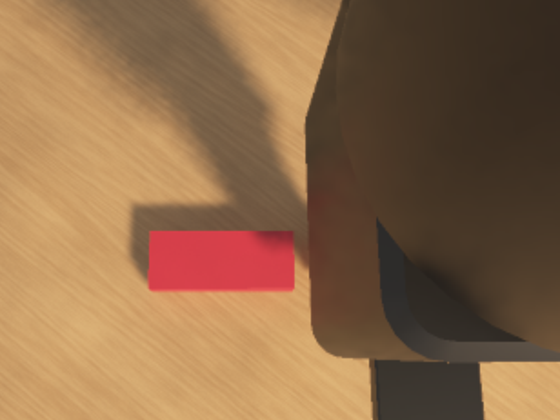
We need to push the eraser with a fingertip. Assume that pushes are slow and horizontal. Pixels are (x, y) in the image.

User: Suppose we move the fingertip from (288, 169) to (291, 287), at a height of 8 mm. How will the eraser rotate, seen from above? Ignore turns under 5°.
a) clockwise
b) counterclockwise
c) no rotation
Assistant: a
